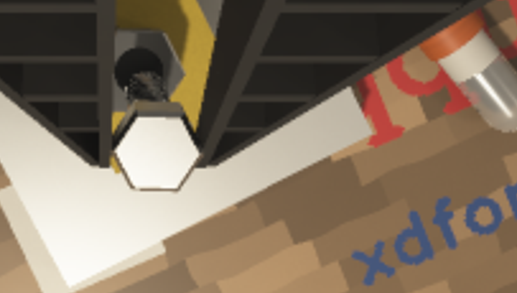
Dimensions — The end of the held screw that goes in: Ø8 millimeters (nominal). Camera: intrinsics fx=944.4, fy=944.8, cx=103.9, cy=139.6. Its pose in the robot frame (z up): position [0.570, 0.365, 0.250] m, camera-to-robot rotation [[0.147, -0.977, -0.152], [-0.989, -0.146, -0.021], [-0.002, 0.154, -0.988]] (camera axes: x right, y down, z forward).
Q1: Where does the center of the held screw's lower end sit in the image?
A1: [145, 91]
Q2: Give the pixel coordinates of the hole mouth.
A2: [138, 72]
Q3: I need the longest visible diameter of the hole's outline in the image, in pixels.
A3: 49
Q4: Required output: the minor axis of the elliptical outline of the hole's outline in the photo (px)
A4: 49
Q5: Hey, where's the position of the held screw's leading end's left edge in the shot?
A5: [126, 91]
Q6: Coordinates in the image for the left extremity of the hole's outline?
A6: [114, 72]
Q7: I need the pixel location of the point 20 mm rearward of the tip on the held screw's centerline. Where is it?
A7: [150, 115]
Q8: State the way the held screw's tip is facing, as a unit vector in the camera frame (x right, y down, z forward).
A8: [0.00, -0.26, 0.97]
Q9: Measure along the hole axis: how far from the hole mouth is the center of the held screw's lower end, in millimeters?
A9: Unclear from nearly end-on: roughly 0 to 9 mm. A side view would help.
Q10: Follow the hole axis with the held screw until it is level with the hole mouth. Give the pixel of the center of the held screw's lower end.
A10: [145, 90]
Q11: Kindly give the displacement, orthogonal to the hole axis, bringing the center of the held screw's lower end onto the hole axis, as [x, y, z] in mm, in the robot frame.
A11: [3.4, 1.9, 0.0]
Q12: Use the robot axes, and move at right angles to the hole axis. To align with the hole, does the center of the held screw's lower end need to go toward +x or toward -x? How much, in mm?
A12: 3.4 mm +x
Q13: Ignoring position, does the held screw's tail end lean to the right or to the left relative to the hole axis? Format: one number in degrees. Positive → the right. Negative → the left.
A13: 0
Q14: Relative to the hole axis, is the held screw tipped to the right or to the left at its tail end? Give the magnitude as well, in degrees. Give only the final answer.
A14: 0 degrees
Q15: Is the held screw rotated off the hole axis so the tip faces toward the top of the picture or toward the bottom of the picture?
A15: Up
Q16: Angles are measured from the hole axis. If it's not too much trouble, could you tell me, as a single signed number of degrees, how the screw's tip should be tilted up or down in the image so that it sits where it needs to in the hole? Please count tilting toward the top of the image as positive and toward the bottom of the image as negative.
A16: -6°
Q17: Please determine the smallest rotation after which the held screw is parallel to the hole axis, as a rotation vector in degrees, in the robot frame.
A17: [-1, 6, 0]
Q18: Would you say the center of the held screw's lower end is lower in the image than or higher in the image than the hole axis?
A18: Lower
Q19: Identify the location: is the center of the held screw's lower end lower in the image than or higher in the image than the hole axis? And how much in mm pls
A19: 3.7 mm lower
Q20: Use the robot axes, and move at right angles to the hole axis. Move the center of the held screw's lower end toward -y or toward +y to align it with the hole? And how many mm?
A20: 1.9 mm +y
